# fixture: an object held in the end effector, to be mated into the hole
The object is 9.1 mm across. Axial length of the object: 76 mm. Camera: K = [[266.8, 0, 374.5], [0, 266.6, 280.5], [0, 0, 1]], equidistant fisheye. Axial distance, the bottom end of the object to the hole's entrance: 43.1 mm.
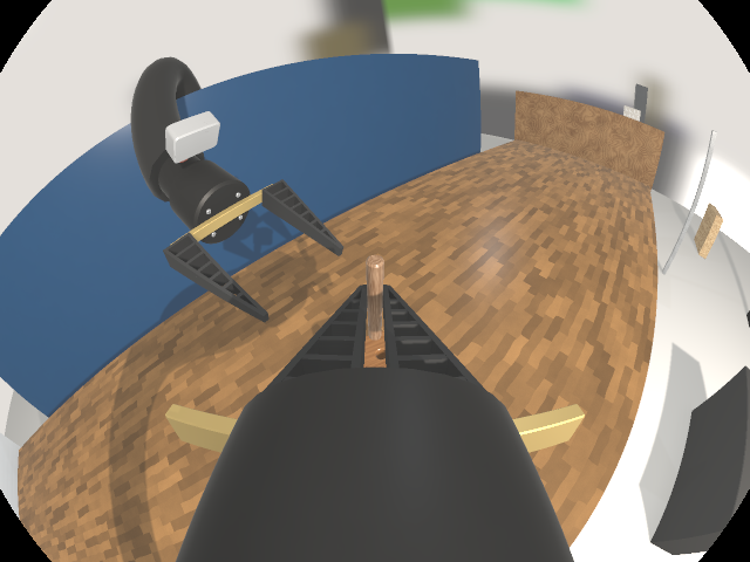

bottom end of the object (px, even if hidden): (374, 335)
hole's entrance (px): (381, 353)
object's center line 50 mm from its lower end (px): (374, 292)
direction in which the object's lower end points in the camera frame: [0.00, 0.65, 0.76]
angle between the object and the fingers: 61°
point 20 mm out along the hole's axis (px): (378, 341)
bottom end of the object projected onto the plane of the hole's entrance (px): (382, 364)
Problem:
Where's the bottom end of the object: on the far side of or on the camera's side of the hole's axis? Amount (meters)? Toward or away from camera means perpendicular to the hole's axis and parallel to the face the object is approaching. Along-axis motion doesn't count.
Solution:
camera's side, 0.0110 m
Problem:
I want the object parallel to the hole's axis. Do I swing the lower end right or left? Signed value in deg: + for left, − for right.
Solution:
-6
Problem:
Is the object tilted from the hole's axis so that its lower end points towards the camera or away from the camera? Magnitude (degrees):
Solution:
away, 8°
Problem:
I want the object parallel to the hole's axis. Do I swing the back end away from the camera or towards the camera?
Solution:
away
